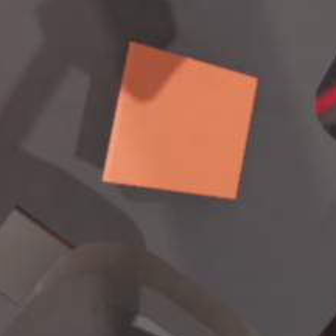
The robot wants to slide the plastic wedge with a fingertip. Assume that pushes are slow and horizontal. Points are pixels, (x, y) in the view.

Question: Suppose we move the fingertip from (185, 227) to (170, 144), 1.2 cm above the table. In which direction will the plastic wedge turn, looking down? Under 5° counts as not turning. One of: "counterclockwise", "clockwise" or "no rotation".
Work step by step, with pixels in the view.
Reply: In the view, it goes mostly up.
The center of mass is at (166, 122).
The push's line passes through the center of mass.
Pushing up, through the center of mass, slides it with almost no turn.
Answer: no rotation
